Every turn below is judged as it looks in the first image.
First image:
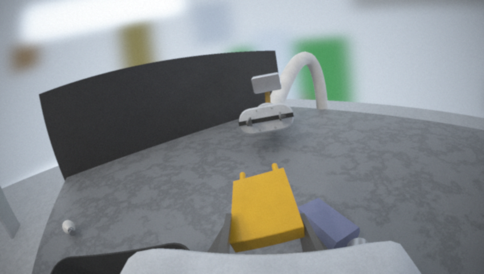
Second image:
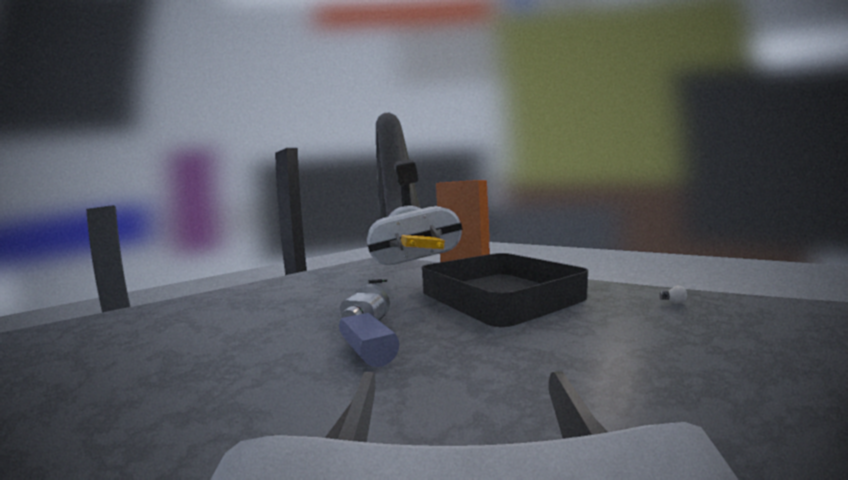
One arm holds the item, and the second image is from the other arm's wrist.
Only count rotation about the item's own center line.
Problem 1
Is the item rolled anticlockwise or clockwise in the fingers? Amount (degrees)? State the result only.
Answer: anticlockwise, 18°
